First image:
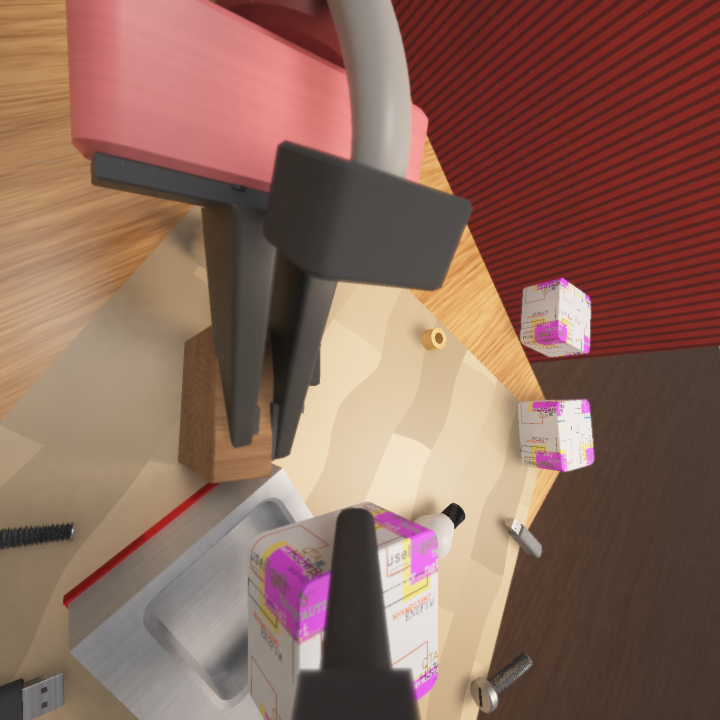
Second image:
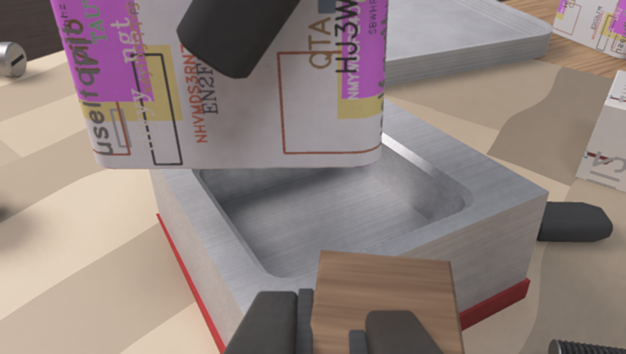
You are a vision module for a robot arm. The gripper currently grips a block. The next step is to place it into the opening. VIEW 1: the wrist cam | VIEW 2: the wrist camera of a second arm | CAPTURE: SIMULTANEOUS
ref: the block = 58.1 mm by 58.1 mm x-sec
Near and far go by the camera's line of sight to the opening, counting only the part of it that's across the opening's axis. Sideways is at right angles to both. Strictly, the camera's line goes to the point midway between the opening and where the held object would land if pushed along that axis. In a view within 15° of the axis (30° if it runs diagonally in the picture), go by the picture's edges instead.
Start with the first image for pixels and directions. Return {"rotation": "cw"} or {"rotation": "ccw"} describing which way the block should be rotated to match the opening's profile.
{"rotation": "ccw"}
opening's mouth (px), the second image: (324, 179)
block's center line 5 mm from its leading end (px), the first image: (325, 594)
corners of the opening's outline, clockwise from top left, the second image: (192, 162), (354, 118), (476, 199), (275, 278)
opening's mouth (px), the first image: (252, 598)
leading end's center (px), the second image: (253, 111)
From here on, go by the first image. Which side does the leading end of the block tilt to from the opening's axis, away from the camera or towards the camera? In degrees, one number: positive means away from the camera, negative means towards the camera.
-1
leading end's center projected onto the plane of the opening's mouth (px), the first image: (288, 562)
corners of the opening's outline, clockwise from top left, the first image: (141, 613), (273, 495), (333, 587), (229, 710)
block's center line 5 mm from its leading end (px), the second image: (252, 91)
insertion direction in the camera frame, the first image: [-0.61, 0.03, 0.79]
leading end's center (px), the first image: (318, 588)
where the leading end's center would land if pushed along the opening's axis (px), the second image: (262, 198)
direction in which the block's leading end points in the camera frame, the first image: [-0.62, 0.00, 0.79]
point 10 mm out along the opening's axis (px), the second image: (324, 149)
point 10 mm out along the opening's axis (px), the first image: (261, 610)
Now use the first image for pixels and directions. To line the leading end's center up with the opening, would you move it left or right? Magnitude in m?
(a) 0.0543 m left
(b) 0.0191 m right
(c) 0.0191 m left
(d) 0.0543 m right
c
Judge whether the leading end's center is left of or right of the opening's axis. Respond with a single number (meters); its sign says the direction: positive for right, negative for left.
+0.0191
